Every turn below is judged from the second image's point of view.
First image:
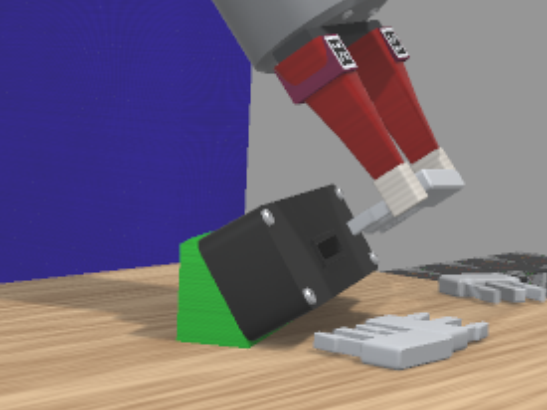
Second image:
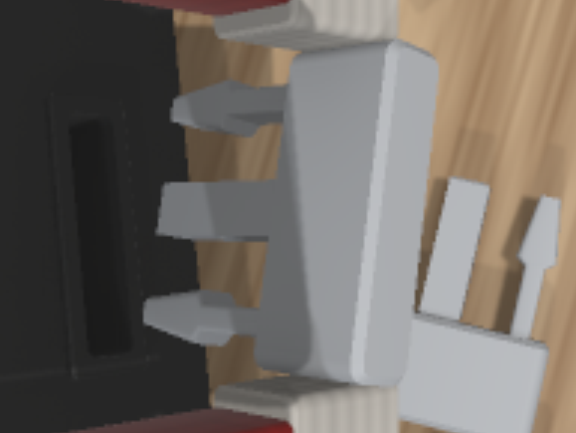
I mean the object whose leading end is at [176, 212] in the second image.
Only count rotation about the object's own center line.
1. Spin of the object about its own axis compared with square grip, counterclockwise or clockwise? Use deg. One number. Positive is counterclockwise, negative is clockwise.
-9
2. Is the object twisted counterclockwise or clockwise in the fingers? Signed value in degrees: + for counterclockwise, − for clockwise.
-9
